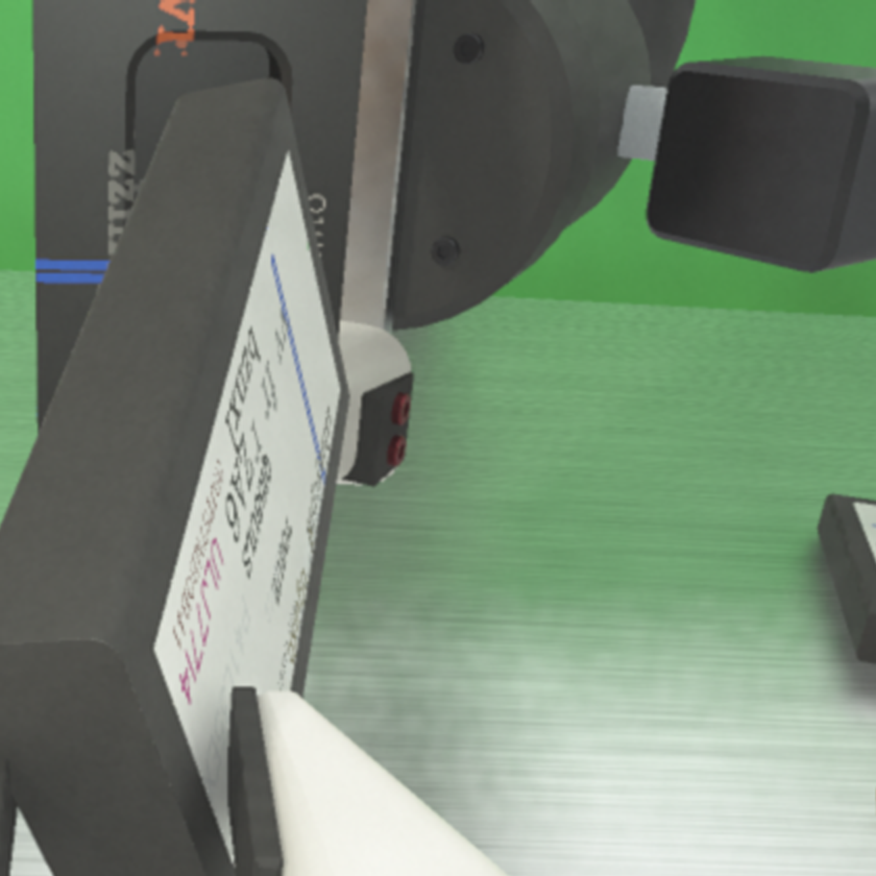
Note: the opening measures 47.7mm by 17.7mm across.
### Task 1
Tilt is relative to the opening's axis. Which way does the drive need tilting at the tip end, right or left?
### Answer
Left
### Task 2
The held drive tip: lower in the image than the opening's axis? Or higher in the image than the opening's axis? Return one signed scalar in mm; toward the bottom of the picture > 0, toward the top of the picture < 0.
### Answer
-2.1
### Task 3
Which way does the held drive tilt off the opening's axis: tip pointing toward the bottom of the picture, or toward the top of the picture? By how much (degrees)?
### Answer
up, 17°
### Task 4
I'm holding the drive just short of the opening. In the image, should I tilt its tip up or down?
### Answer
Down
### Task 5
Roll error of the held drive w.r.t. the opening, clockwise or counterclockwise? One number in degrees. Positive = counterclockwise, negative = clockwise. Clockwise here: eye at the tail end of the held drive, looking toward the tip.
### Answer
+15
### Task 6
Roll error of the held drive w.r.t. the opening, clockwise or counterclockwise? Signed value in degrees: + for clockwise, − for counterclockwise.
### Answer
-15
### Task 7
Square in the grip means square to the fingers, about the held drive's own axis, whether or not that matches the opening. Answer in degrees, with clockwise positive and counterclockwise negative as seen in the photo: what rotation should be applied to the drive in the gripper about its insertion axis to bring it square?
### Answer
+17°
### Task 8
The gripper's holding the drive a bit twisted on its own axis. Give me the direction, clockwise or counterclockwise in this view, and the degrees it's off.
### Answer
Counterclockwise, 17°
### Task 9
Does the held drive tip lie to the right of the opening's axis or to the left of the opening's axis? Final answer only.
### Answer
right
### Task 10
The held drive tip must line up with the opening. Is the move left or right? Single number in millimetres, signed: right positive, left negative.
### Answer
-6.4
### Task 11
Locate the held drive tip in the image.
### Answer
[268, 261]
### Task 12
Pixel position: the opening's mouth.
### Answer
[202, 242]
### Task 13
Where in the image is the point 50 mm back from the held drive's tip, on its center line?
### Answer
[192, 552]
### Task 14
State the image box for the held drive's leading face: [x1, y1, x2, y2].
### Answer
[171, 74, 352, 416]
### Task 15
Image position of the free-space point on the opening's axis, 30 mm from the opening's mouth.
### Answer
[216, 304]
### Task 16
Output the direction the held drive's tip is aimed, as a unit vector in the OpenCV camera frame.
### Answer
[0.21, -0.67, 0.71]
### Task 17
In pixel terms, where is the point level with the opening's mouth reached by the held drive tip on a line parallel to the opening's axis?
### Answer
[254, 225]
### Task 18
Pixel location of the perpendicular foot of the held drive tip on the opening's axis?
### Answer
[210, 280]
